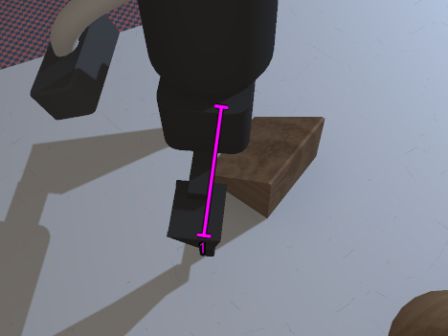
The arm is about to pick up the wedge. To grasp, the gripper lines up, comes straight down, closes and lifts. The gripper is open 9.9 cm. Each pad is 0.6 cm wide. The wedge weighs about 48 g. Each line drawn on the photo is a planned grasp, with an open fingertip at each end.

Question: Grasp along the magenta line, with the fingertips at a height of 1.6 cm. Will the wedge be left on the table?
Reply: Yes
